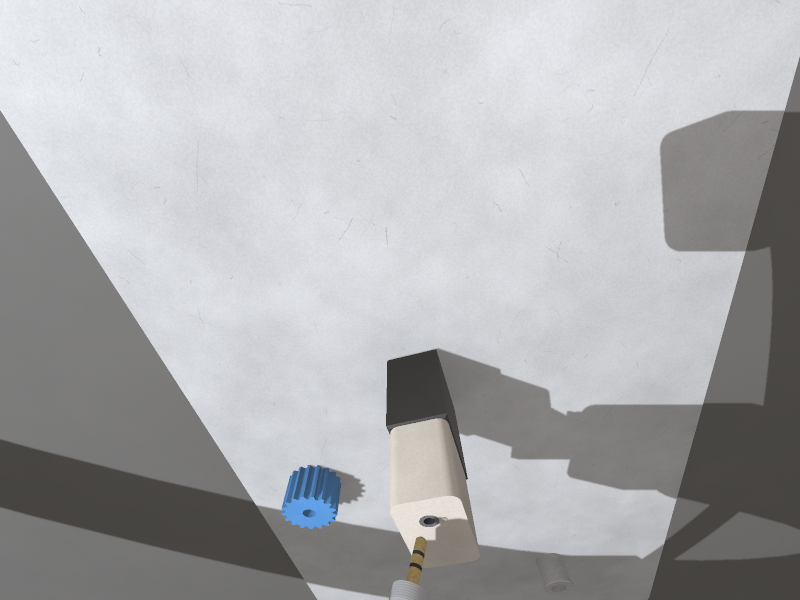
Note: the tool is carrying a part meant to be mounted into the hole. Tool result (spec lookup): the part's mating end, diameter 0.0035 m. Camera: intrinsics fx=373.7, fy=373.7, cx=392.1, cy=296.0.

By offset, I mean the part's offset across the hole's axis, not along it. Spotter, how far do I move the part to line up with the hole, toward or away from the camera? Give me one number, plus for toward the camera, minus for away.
-3 mm
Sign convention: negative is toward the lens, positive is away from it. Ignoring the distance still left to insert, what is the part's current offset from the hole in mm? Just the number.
-3
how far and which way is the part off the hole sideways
3 mm left
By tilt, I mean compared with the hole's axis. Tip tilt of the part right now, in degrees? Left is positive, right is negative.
-16°
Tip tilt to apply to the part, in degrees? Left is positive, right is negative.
+16°
